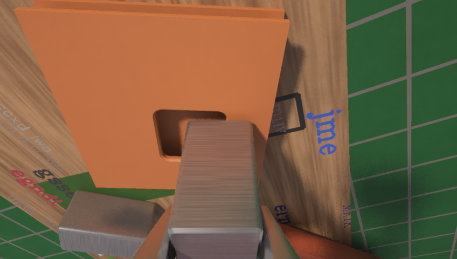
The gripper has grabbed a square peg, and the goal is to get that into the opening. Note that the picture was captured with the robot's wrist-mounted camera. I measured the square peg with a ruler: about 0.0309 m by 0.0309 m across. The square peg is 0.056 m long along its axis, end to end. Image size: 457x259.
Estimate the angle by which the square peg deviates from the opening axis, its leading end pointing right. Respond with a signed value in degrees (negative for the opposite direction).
0

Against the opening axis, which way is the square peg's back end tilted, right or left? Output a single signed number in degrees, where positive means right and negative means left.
0

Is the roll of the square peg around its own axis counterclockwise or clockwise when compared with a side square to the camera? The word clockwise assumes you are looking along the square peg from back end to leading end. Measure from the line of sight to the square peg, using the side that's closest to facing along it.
counterclockwise

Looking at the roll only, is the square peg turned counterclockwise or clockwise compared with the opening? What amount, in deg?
3° counterclockwise

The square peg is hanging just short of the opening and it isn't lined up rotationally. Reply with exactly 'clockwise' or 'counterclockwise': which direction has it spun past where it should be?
counterclockwise

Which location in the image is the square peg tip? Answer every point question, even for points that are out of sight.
(220, 142)

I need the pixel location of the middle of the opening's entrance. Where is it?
(192, 138)

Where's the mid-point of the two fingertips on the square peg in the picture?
(218, 211)

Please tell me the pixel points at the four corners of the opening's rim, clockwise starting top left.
(153, 110), (226, 113), (224, 161), (162, 160)

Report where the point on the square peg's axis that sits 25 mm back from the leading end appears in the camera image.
(218, 182)

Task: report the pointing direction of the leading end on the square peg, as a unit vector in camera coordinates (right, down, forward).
[0.00, -0.66, 0.75]

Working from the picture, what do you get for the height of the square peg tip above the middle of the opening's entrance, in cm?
0.18

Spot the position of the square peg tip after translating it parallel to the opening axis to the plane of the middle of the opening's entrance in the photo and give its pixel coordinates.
(220, 140)
